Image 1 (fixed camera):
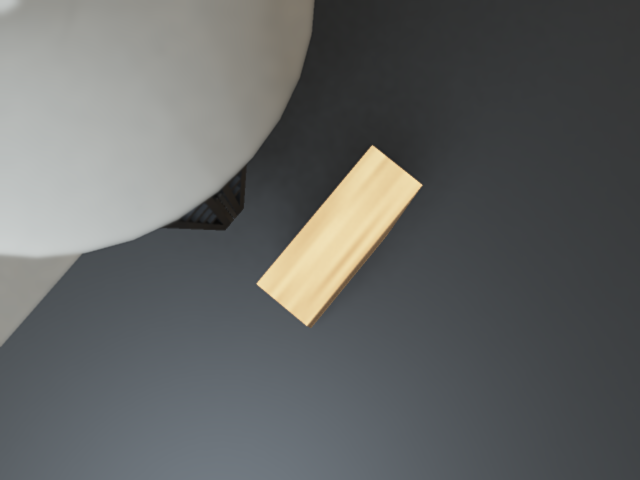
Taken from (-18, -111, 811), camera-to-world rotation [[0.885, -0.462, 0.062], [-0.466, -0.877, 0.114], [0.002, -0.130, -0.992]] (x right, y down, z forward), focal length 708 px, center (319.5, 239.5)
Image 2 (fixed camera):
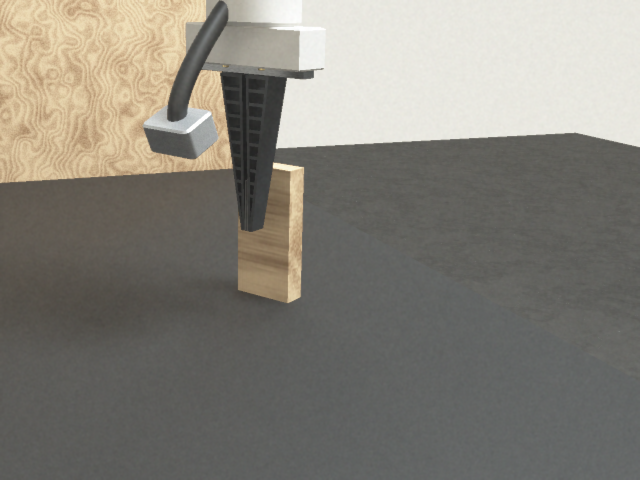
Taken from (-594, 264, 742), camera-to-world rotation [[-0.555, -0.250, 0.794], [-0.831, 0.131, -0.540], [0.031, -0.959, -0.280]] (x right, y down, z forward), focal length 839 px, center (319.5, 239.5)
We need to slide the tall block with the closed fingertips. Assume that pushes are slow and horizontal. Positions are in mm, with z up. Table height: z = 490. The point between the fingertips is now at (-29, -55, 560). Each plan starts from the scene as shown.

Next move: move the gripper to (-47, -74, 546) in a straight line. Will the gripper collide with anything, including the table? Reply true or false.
false

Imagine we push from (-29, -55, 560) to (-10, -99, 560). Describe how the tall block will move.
It starts to tip over.

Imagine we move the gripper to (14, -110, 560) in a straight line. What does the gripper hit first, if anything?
The tall block

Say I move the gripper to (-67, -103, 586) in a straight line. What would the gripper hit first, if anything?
Nothing
